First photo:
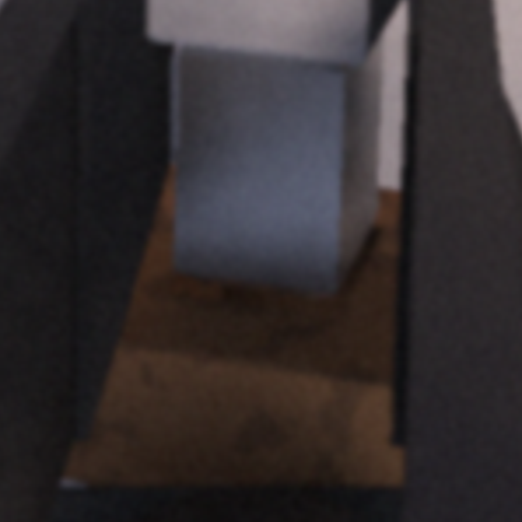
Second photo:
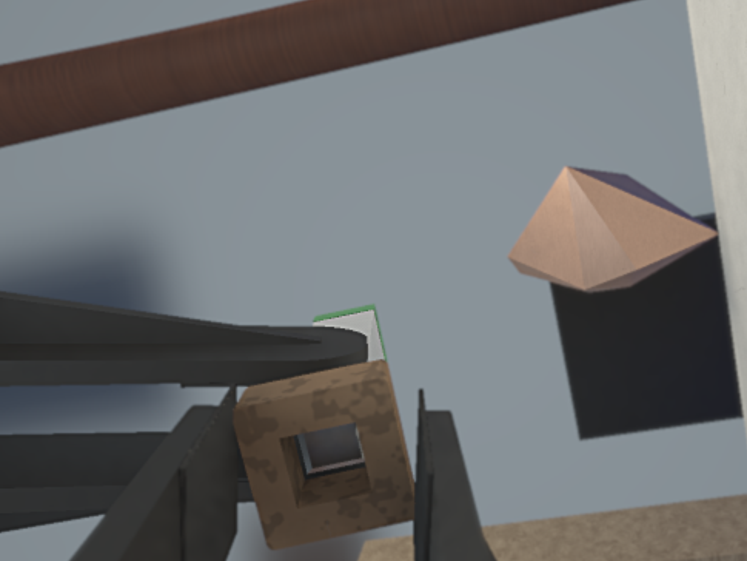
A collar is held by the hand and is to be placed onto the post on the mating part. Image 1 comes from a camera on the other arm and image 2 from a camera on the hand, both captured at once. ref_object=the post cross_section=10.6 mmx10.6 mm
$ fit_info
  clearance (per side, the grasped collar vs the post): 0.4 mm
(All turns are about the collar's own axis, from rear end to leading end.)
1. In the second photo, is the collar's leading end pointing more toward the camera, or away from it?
away

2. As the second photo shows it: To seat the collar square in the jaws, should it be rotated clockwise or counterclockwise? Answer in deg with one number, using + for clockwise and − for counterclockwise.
14

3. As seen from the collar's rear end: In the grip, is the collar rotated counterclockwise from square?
yes

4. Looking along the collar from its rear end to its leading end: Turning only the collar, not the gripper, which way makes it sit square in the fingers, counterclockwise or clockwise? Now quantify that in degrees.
clockwise, 14°
